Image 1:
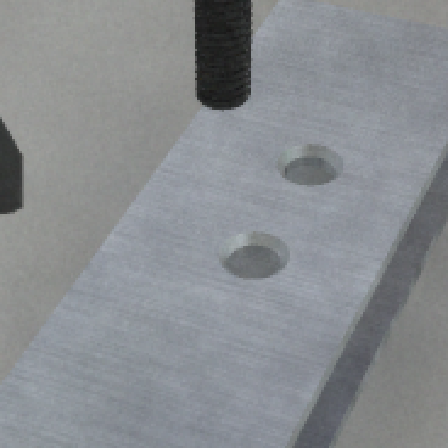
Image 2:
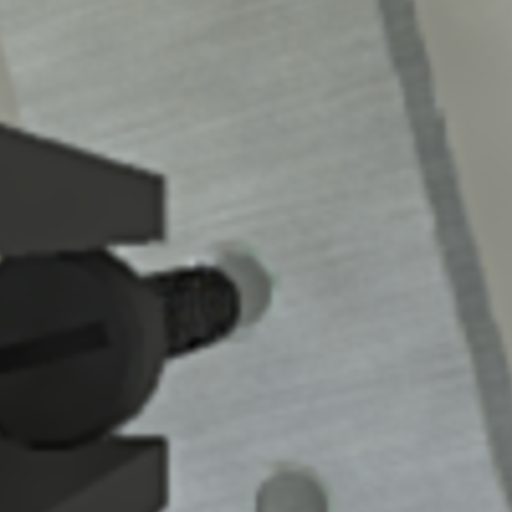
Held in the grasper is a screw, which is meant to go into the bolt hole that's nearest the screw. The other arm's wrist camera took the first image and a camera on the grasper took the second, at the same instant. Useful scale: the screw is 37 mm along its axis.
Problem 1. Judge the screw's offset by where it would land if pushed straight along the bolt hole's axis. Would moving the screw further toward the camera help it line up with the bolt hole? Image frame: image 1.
Yes

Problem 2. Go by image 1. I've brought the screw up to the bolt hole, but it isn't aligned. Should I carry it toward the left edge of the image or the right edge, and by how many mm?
The right edge, 4.9 mm

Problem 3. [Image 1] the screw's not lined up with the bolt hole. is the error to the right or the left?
to the left
